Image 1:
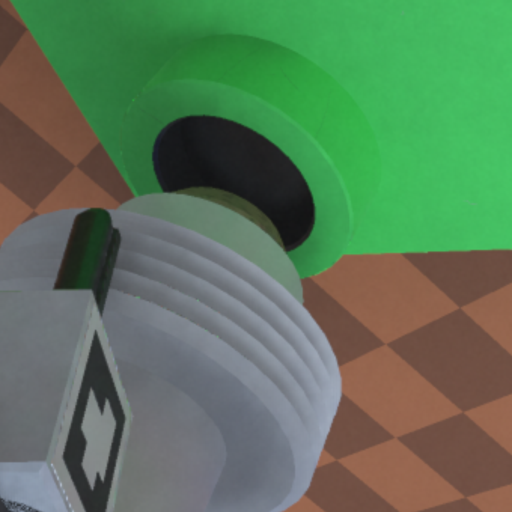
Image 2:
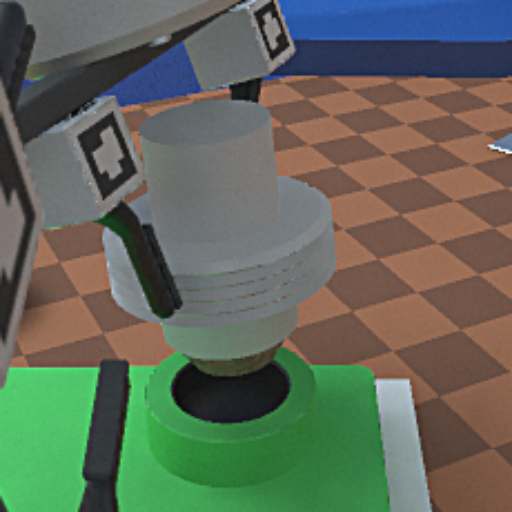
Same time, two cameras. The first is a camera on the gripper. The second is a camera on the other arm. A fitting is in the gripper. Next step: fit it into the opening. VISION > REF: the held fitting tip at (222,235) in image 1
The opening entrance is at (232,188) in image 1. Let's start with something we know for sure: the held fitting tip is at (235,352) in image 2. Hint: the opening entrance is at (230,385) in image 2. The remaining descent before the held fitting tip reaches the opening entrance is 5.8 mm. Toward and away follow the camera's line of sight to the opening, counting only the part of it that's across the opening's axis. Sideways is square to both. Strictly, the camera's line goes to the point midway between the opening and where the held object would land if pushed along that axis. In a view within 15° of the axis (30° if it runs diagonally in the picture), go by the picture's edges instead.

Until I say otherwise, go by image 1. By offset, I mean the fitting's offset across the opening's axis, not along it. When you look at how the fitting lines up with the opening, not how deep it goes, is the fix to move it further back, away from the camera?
No
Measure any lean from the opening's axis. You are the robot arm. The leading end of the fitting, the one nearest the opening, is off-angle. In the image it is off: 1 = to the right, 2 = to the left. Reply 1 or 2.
2
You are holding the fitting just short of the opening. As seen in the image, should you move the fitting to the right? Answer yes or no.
No
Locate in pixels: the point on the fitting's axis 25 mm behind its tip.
(152,367)
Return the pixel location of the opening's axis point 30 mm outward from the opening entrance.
(128,336)
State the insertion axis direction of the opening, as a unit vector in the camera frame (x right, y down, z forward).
[0.37, -0.67, 0.65]
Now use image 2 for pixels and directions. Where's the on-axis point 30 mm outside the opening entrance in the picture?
(226,266)
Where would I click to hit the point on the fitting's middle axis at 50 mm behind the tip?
(207,143)
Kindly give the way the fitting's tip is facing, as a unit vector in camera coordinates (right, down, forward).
[0.10, 0.94, 0.31]
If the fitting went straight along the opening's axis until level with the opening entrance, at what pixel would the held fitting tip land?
(235,374)
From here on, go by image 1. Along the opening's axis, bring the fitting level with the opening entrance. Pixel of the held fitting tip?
(239,209)
